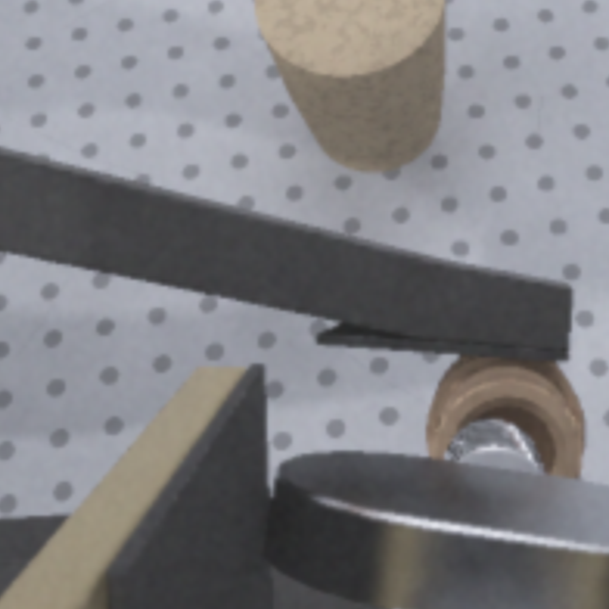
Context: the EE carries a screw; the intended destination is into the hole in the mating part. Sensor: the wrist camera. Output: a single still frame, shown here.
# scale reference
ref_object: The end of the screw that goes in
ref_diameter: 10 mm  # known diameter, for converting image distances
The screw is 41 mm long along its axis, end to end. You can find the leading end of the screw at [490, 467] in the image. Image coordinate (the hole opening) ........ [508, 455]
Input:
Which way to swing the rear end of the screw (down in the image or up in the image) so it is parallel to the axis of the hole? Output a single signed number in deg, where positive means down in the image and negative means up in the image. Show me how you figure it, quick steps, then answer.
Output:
Tip at [490, 467]
30 mm back along its center line: [497, 540]
If it were straight, that would be at [491, 548]
The difference has a component of 8.1 px up in the image
At about 13.44 px/mm, that's 8.1 / 13.44 = 0.6 mm
Its rear end leans asin(0.6 / 30) = 1° that way, so its tip points down in the image
Answer: 1

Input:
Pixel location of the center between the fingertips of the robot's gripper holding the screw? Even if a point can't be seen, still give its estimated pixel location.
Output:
[497, 514]

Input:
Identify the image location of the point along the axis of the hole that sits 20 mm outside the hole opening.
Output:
[512, 498]

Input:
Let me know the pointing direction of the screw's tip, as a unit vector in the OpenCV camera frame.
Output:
[-0.02, 0.04, 1.00]

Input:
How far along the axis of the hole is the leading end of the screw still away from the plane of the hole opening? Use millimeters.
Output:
Can't tell exactly when looking along the axis: roughly 3 to 16 mm. A side view would settle it.

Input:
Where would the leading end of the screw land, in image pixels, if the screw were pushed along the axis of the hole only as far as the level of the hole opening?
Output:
[490, 455]
